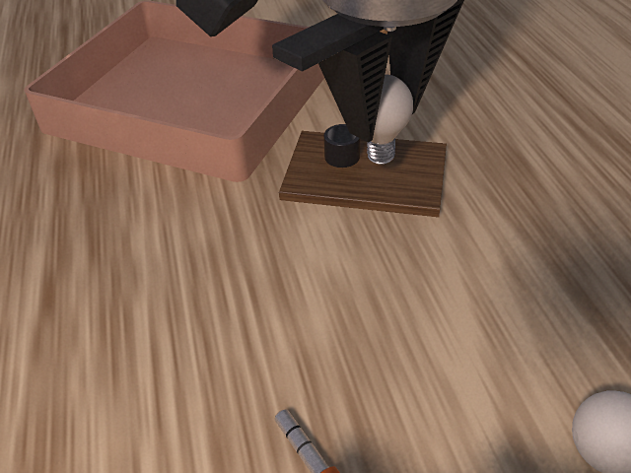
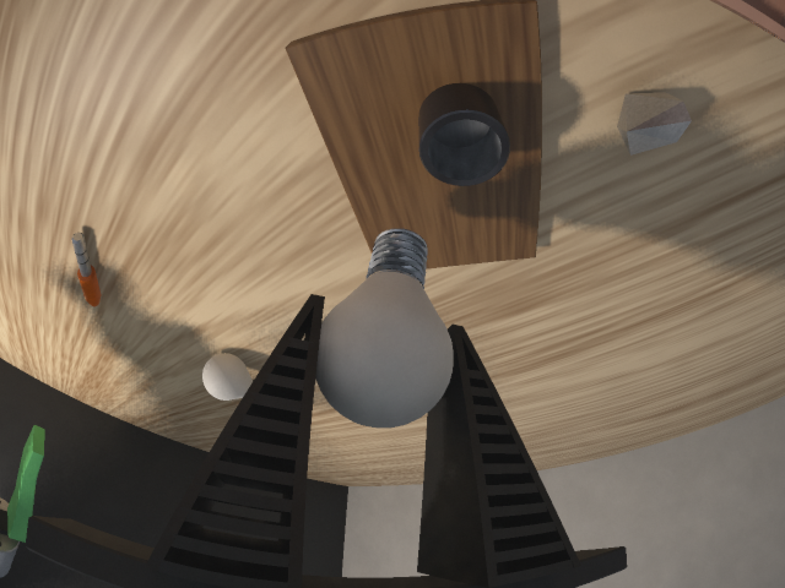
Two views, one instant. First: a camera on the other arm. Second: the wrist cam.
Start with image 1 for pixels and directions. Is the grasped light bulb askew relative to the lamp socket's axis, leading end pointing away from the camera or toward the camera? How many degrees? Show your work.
Leading end at [381, 155]
30 mm back along its center line: [381, 108]
If it were straight, that would be at [383, 104]
The difference has a component of 3.1 px toward the camera
At about 1.2 px/mm, that's 3.1 / 1.2 = 2.6 mm
Its tail end leans asin(2.6 / 30) = 5° that way, so its leading end points away from the camera
Answer: Away, 5°

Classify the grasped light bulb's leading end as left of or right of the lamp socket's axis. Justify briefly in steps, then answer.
Leading end at [381, 155], lamp socket at [342, 134]
Gap along the axis ≈ 3.0 mm
Pushed straight in, it lands at [380, 160]
Its miss has a component of 39.2 px right
Scale that way ≈ 1.93 px/mm
Offset = 39.2 / 1.93 = 20.3 mm
Answer: Right

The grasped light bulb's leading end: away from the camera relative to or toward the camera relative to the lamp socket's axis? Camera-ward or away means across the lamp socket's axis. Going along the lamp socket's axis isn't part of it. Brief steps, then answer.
Image 1: leading end at [381, 155], lamp socket at [342, 134]
Image 2: leading end at [401, 245], lamp socket at [465, 151]
Let g be the gap along the axis, d the offset away from image 1's camera, and s the offset to the right in image 1
s ≈ 20.4 mm
In image 1 it looks -10.9 mm out along the axis: 0.81 g + 0.58 d - 0.02 s = -10.9
In image 2 it looks -20.0 mm across the axis (right is positive): 1.0 d + 0.1 s = -20.0
Solving: g = 2.8 mm, d = -22.0 mm
Answer: Toward
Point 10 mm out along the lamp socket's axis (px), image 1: [341, 118]
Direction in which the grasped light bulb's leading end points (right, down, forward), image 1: [0.06, 0.65, 0.76]
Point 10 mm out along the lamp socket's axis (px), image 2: [470, 179]
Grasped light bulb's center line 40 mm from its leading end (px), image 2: [376, 397]
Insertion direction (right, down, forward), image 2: [0.05, -0.81, 0.58]
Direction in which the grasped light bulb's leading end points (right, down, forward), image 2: [0.13, -0.81, 0.56]
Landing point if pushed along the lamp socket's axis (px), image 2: [401, 237]
